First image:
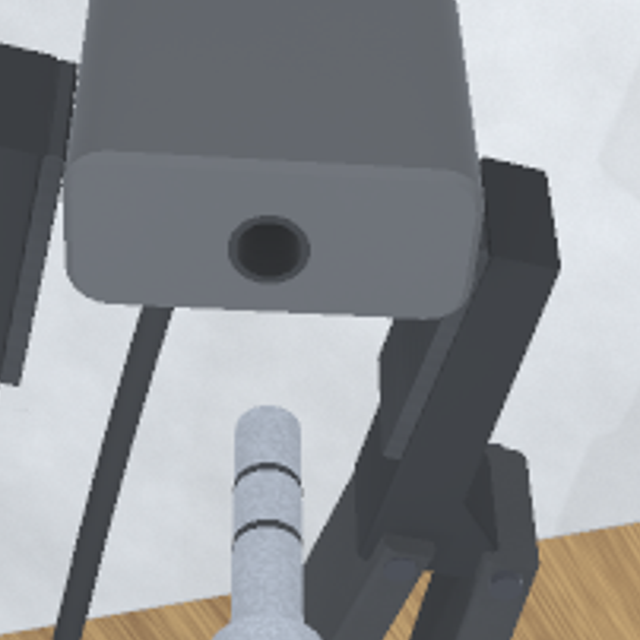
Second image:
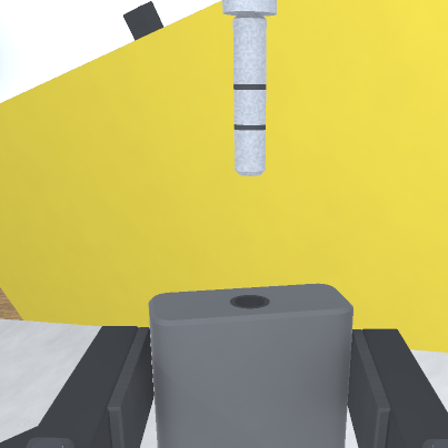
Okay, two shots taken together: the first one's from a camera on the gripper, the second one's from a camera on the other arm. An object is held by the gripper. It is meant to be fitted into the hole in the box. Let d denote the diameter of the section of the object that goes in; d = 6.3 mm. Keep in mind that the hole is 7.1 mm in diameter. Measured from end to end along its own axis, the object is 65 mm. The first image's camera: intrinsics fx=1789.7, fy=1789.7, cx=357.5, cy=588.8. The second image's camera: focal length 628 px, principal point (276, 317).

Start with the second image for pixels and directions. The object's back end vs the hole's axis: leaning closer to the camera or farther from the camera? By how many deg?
0 degrees
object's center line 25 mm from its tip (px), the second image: (249, 42)
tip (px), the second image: (250, 174)
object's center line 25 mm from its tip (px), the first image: (267, 613)
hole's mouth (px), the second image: (249, 301)
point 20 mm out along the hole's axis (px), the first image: (268, 369)
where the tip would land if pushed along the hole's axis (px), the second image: (250, 302)
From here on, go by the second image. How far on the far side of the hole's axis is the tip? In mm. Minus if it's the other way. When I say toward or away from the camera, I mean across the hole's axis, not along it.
-0.2
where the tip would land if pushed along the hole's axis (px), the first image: (269, 251)
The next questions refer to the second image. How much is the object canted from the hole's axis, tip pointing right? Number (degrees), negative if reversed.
0
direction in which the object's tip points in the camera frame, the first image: [-0.03, -0.72, 0.69]
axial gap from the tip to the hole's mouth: 28.0 mm
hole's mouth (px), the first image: (268, 250)
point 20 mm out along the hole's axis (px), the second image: (249, 212)
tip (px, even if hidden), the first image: (268, 424)
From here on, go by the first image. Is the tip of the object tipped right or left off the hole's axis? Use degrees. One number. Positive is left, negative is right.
0
